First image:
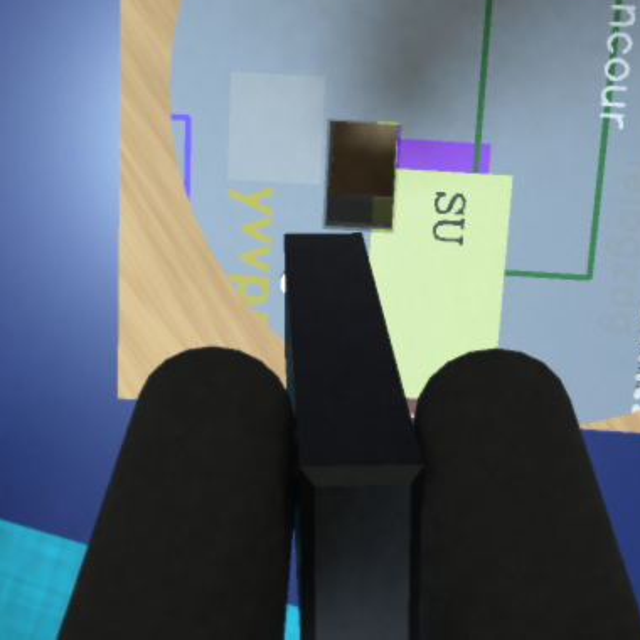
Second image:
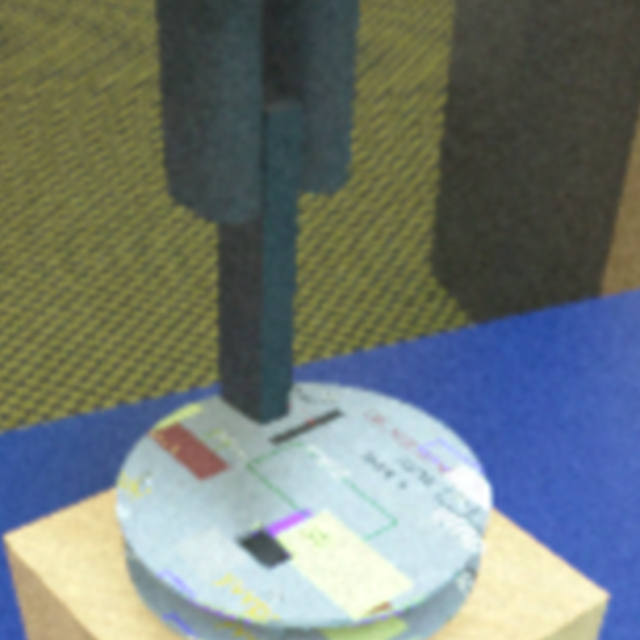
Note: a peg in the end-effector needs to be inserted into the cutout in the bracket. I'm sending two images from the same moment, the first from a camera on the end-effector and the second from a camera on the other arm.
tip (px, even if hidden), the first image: (322, 292)
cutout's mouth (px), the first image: (361, 176)
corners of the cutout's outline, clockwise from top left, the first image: (330, 121), (398, 125), (392, 230), (325, 226)
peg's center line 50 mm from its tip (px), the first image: (350, 484)
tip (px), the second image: (254, 411)
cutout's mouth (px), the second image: (264, 546)
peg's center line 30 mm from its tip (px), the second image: (256, 275)
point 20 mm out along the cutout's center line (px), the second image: (263, 481)
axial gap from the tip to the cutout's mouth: 41.6 mm
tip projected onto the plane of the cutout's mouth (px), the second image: (258, 555)
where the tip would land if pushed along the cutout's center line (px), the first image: (338, 187)
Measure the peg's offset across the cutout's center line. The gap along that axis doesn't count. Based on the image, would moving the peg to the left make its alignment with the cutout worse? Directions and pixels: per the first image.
Yes
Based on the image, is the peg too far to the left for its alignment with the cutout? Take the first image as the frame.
Yes
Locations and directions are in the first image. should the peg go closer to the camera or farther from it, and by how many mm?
closer to the camera, 2.0 mm
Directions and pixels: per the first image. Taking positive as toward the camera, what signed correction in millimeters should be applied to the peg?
+2.0 mm
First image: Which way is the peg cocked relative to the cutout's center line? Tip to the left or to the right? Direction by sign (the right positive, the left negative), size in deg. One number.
-5
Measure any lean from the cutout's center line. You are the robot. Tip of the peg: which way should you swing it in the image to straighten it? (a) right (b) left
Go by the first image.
a
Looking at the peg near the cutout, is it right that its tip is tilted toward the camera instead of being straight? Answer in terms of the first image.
No
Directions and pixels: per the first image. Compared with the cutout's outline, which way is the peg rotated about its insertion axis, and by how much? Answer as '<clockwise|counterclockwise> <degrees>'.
counterclockwise 3
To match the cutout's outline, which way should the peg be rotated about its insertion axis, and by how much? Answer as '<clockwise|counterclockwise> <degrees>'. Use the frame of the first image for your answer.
clockwise 3
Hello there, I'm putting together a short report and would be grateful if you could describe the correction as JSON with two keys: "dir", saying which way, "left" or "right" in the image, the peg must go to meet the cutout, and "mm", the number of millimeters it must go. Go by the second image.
{"dir": "right", "mm": 1.5}
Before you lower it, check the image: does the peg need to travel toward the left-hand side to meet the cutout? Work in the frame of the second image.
No
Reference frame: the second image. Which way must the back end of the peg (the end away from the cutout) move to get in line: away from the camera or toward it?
Toward it
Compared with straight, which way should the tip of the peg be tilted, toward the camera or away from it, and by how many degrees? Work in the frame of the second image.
Away from the camera, 6°
